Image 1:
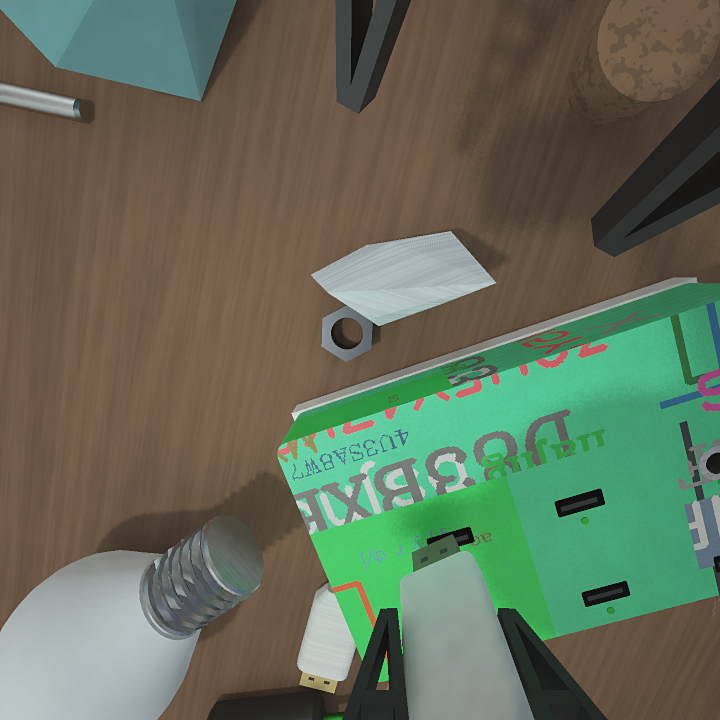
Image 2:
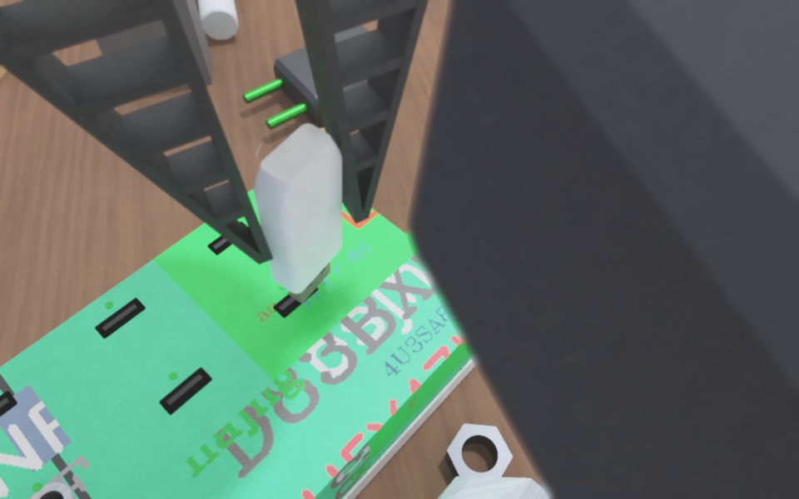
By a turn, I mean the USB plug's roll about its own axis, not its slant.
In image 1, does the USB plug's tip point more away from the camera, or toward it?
away
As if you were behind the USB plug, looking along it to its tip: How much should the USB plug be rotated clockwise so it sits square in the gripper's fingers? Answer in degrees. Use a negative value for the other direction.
28
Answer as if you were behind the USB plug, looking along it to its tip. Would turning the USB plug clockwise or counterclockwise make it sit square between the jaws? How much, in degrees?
28 degrees clockwise
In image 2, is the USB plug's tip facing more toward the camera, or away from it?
away
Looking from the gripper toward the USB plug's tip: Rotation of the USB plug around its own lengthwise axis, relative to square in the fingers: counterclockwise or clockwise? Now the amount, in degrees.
28 degrees counterclockwise
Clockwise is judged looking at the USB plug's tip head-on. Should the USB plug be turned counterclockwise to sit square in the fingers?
yes
